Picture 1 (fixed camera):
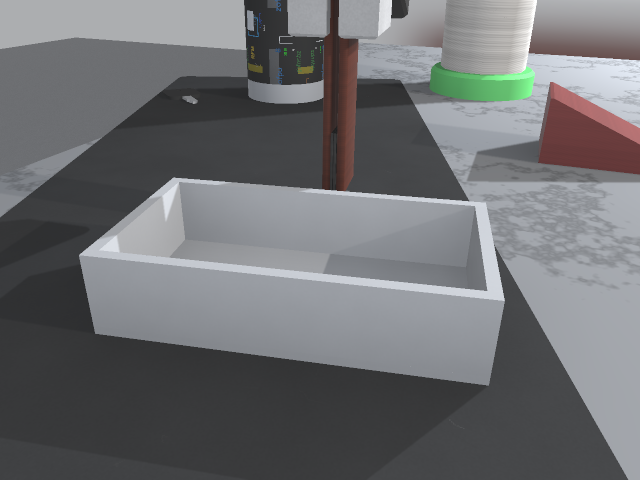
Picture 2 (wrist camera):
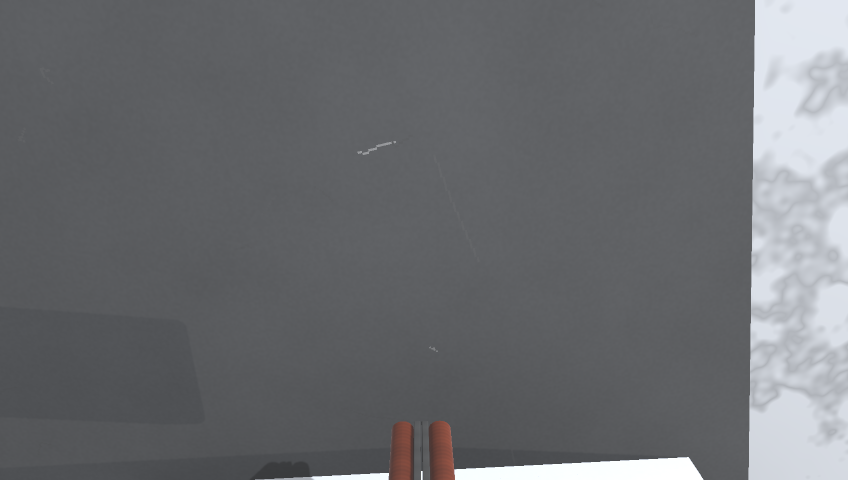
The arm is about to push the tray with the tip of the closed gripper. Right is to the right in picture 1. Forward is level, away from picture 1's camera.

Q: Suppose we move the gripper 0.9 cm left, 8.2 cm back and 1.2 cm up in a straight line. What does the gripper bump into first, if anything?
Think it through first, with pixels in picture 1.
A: Path of the gripper's tip: [338, 183] to [313, 251]
Height above the table: 2.2 cm to 3.4 cm
After 1.0 cm, a finger hits the tray at [337, 191].
Answer: The tray
